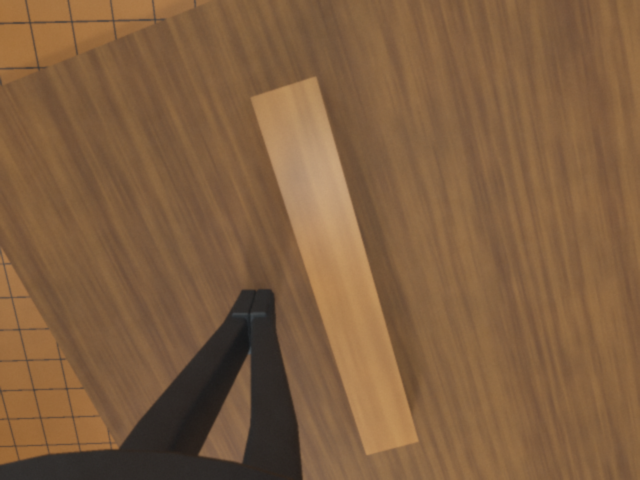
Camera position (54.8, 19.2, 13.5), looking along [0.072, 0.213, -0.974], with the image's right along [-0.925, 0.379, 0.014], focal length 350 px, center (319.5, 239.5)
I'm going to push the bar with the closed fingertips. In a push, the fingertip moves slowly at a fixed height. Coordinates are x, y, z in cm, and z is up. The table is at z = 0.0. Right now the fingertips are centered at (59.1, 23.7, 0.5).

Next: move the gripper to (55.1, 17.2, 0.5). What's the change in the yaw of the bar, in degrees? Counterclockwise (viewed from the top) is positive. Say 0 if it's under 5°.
-10

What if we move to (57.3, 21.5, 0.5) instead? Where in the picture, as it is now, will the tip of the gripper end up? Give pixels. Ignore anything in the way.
(275, 241)
